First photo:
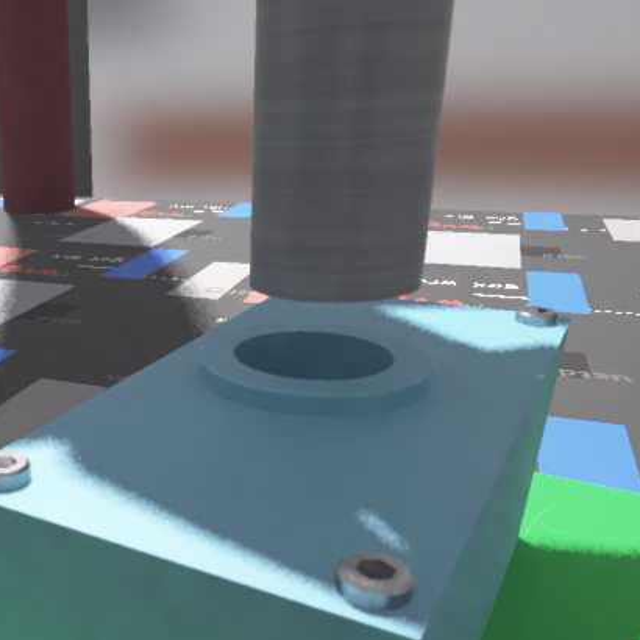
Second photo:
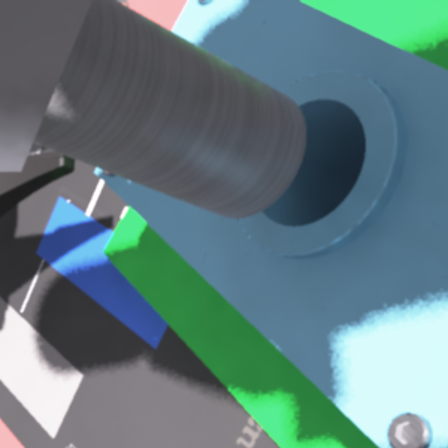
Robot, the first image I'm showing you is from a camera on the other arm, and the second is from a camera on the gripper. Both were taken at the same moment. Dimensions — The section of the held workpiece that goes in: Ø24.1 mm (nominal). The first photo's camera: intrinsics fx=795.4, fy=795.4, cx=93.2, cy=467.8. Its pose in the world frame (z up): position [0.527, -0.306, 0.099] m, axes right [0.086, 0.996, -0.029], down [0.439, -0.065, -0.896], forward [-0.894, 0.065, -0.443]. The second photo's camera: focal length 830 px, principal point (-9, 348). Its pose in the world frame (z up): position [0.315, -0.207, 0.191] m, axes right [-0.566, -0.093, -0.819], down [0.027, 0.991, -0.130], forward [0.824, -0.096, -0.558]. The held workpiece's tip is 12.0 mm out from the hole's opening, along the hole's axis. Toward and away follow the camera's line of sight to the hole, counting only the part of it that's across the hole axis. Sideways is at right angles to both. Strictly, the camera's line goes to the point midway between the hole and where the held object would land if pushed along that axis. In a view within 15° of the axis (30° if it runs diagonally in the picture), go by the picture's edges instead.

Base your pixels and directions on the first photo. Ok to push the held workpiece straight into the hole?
No. Tilt the held workpiece's rear end 2 deg right, pivoting on its tip. Shift the held workpiece 2.1 mm left and 3.2 mm farther from the camera. Then slide it straight in.
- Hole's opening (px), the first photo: (312, 353)
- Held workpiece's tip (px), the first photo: (333, 282)
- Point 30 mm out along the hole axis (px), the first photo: (331, 148)
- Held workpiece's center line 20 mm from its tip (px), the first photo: (343, 135)
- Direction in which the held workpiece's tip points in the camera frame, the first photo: [0.06, 0.90, 0.43]
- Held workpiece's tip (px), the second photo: (248, 155)
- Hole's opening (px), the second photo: (305, 163)
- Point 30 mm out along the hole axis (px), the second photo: (198, 118)
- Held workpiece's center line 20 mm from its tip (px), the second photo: (175, 120)
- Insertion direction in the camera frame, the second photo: [0.82, 0.13, 0.56]
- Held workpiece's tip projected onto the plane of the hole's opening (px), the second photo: (288, 171)
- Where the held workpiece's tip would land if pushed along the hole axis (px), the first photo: (325, 361)
